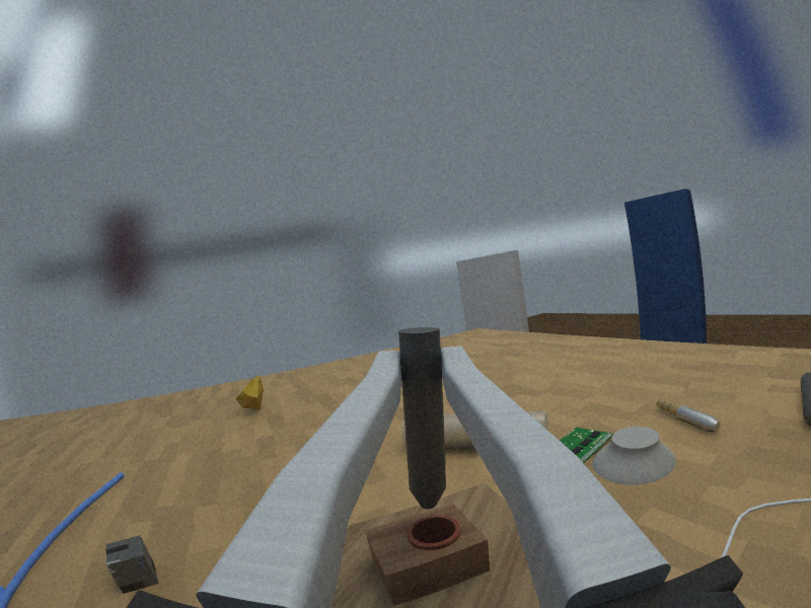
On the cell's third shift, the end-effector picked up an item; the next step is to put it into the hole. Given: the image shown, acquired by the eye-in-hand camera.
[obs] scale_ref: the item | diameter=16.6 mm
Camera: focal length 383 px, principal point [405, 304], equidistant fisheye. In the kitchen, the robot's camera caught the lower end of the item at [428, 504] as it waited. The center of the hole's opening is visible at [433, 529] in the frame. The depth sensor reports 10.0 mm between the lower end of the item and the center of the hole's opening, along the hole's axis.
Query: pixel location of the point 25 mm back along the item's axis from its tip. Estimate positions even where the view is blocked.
[426, 458]
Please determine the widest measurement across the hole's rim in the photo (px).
44 px
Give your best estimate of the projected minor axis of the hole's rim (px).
25 px
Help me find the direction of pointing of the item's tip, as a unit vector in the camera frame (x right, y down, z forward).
[0.06, 1.00, 0.07]
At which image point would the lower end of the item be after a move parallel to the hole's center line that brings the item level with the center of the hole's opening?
[431, 521]
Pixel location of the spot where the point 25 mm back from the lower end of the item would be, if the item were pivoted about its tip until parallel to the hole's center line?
[420, 458]
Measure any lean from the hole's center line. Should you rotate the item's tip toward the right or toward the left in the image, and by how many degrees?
Toward the right, 5°
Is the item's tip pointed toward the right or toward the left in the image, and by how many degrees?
Toward the left, 5°
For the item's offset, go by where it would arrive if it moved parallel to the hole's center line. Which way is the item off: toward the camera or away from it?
Away from the camera, 7.3 mm.
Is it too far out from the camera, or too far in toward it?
Too far out from the camera, 7.3 mm.
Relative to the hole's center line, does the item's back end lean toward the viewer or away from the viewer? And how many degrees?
toward, 1°
